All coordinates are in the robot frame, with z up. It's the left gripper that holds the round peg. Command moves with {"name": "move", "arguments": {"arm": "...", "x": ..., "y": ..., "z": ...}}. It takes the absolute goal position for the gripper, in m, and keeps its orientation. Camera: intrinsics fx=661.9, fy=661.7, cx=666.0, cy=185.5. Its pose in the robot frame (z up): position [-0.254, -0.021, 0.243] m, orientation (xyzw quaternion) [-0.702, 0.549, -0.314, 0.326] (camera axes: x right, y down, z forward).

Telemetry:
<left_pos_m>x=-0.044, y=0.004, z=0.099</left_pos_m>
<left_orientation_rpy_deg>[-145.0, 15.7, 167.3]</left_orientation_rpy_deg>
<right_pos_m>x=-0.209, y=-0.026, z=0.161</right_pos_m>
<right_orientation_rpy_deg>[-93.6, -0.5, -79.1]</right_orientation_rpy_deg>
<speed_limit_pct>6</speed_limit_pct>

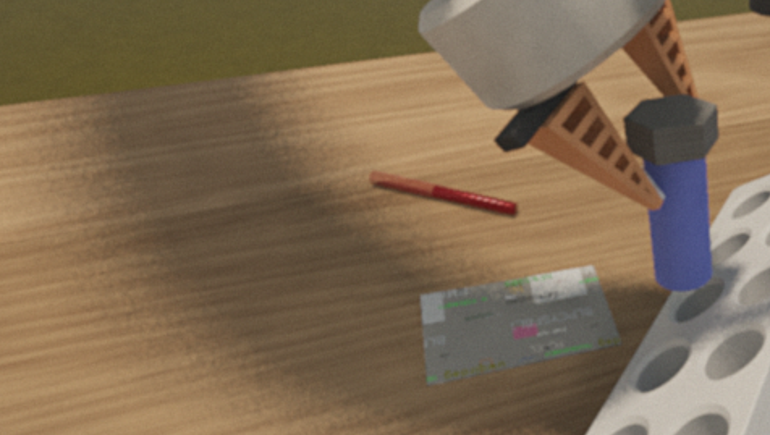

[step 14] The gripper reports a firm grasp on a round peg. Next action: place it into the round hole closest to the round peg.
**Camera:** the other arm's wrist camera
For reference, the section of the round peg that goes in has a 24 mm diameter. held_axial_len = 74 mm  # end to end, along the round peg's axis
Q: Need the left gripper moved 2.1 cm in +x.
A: {"name": "move", "arguments": {"arm": "left", "x": -0.023, "y": 0.004, "z": 0.099}}
